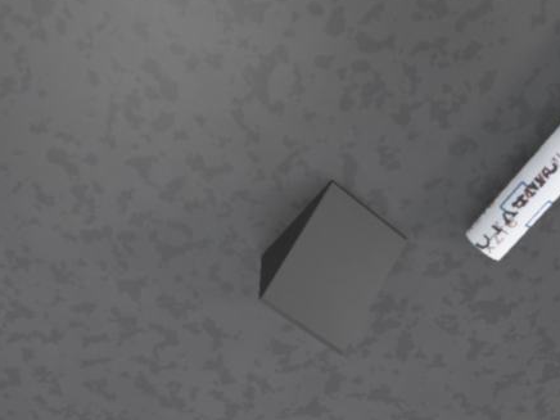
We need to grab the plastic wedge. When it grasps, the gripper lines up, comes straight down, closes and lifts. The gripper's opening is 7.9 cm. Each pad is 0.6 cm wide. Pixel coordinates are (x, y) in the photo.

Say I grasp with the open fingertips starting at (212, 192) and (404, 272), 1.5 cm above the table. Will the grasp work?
No.
